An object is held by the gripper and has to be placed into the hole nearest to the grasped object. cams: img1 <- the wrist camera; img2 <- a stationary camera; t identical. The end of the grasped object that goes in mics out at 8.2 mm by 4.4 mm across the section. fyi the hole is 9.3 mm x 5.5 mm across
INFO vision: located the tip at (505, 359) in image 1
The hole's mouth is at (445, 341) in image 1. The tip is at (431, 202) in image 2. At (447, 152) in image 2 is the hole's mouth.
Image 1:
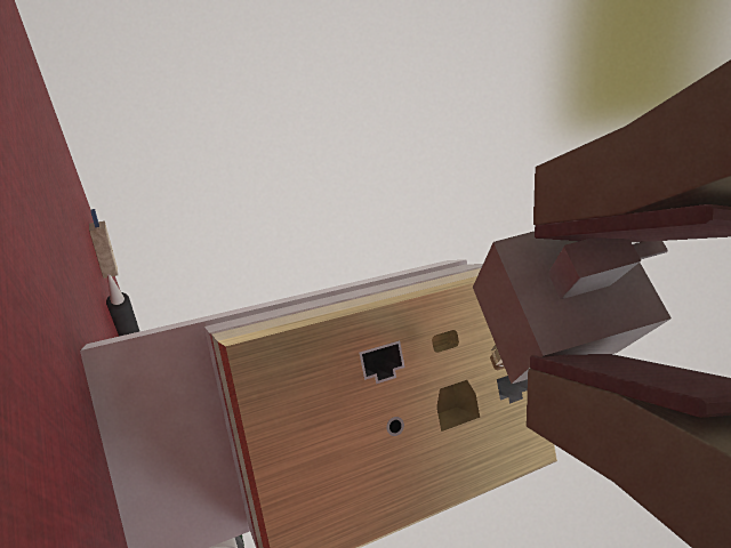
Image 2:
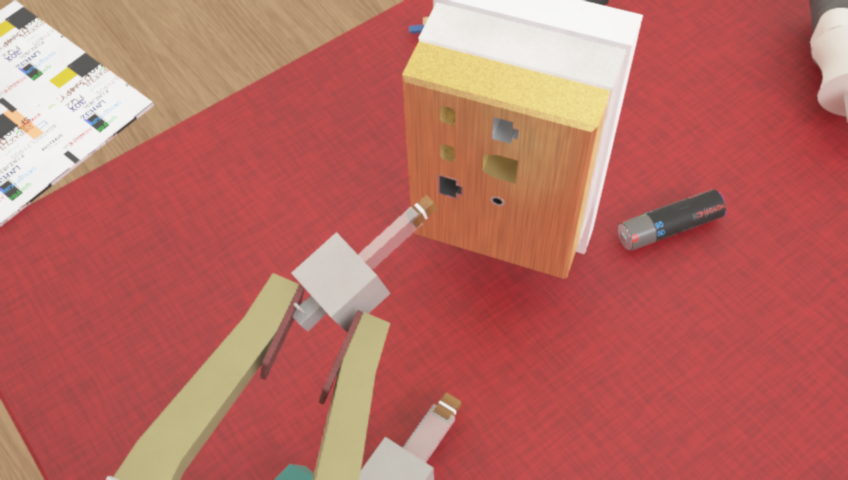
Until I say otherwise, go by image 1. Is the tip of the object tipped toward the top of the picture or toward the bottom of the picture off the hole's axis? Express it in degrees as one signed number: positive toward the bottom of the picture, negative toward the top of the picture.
18
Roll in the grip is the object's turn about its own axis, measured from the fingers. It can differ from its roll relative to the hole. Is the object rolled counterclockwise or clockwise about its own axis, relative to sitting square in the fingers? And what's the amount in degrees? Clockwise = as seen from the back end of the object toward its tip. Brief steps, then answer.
Across its tip, its midline runs from (502, 352) to (508, 366)
Square in the fingers, that would run from (505, 352) to (506, 367)
So it's rolled about 18° counterclockwise
Answer: 18° counterclockwise
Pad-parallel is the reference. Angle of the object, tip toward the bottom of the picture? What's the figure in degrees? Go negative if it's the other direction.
24
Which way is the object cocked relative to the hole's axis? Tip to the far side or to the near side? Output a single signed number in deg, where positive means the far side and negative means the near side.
28
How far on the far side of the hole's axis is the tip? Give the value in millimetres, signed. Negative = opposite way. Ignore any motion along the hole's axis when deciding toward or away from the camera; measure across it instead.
4.2
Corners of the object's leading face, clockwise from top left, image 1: (489, 356), (516, 348), (522, 363), (495, 370)
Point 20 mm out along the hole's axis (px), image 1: (483, 350)
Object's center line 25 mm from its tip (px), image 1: (532, 330)
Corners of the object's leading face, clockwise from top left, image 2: (426, 194), (433, 201), (437, 209), (429, 202)
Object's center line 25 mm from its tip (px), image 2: (379, 249)
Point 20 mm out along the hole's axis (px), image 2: (429, 194)
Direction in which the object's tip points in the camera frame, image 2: [0.73, -0.67, 0.10]
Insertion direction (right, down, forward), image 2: [0.35, -0.80, 0.49]
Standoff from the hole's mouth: 24.8 mm
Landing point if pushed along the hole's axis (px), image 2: (454, 149)
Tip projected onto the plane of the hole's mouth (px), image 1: (456, 347)
